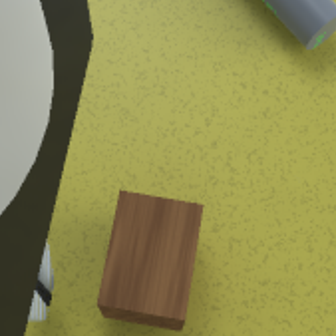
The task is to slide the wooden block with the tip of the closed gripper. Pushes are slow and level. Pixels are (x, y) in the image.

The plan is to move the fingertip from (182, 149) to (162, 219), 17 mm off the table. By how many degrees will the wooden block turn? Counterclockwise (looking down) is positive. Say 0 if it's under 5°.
0

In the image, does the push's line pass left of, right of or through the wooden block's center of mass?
Through it

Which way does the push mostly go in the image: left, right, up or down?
down
